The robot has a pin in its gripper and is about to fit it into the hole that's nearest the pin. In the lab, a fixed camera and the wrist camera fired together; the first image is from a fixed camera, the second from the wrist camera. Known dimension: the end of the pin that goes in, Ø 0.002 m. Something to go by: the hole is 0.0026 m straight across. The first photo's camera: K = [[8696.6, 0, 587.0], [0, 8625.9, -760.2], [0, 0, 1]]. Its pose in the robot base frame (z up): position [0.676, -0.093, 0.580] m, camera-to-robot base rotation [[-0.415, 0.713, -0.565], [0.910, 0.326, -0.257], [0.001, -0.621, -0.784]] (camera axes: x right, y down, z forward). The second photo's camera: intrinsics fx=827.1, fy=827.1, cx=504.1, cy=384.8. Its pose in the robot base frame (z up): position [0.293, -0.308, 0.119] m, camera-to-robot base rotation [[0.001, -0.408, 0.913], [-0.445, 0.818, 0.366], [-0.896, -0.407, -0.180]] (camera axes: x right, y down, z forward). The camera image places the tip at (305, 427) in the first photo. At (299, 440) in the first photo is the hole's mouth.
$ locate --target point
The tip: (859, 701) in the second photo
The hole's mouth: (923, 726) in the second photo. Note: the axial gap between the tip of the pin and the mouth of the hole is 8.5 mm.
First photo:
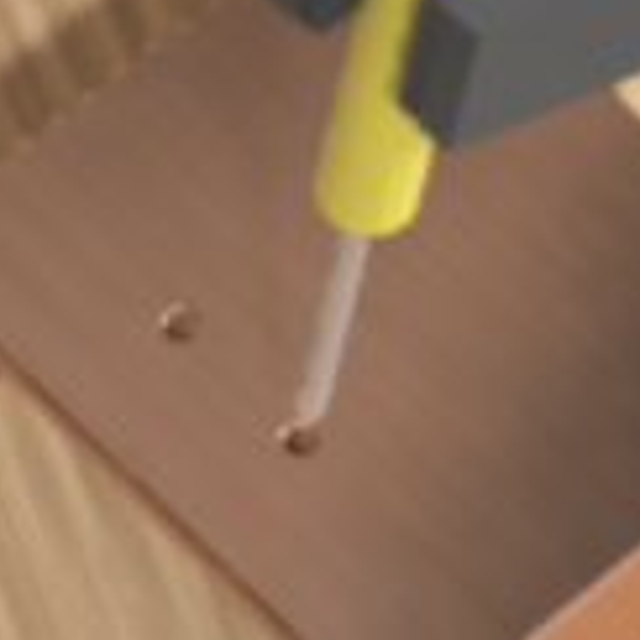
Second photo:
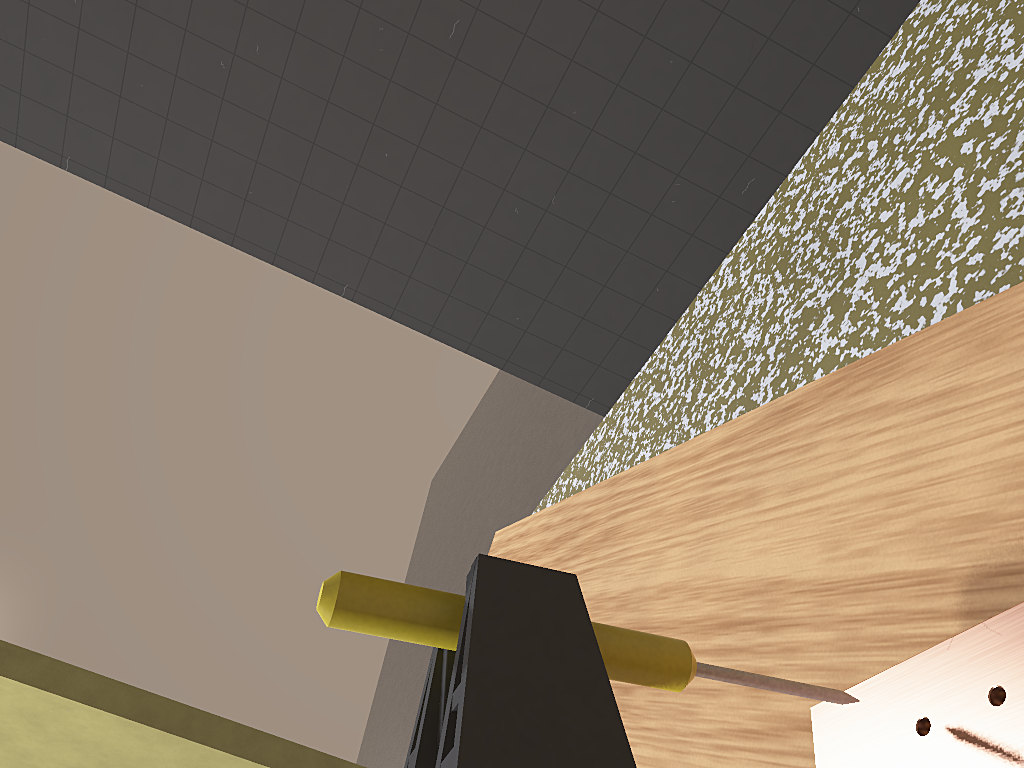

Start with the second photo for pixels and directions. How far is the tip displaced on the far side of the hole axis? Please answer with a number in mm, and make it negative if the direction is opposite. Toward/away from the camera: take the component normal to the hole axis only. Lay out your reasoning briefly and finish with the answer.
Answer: The second photo: tip at (859, 701), hole at (923, 726)
The first photo: tip at (305, 427), hole at (299, 440)
Let g be the gap along the axis, d the offset away from the second photo's camera, and s the offset downward in the second photo
s ≈ 0.2 mm
In the second photo it looks 8.9 mm out along the axis: 0.74 g + 0.67 d = 8.9
In the first photo it looks 0.9 mm out along the axis: 0.51 g - 0.86 d + 0.07 s = 0.9
Solving: g = 8.4 mm, d = 4.0 mm
Final answer: 4.0

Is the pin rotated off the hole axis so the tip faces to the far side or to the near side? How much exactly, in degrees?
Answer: far side, 1°

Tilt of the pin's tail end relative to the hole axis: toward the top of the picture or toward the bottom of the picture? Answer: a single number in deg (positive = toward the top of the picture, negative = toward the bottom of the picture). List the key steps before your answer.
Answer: Tip at (859, 701)
50 mm back along its center line: (554, 641)
If it were straight, that would be at (569, 581)
The difference has a component of 61.0 px toward the bottom of the picture
At about 7.34 px/mm, that's 61.0 / 7.34 = 8.3 mm
Its tail end leans asin(8.3 / 50) = 10° that way, so its tip points toward the top of the picture
Final answer: -10
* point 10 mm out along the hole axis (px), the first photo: (296, 370)
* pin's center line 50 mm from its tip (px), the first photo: (406, 34)
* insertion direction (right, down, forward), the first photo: [0.00, 0.62, 0.78]
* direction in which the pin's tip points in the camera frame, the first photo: [-0.16, 0.65, 0.75]
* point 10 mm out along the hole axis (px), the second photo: (868, 703)
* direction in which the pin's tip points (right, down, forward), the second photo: [0.94, 0.25, 0.23]
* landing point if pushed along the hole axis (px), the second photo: (904, 719)
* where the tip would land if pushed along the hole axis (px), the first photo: (308, 485)

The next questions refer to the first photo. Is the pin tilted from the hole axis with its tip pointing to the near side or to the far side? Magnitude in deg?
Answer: near side, 2°

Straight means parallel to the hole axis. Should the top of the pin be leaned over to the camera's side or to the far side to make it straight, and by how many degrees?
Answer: To the camera's side, 2 degrees.
